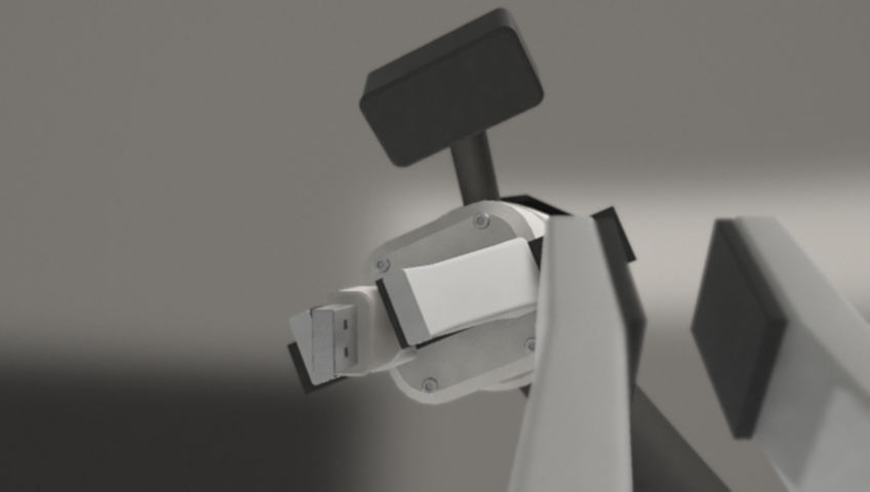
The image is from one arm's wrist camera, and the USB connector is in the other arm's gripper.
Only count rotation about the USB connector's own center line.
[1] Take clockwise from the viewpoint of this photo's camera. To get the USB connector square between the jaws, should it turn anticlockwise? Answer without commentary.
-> yes
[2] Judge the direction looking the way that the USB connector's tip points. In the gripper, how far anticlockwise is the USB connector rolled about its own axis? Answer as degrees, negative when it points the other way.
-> 22.2
